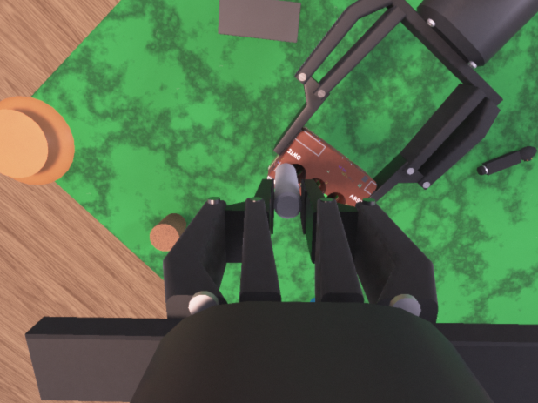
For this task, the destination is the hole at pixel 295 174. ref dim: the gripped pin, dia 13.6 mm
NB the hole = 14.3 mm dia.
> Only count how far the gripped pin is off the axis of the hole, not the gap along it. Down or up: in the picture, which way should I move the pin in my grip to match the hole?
down

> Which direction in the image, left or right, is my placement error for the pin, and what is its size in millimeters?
Left, 7 mm

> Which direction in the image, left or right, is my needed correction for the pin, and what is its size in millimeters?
Right, 7 mm
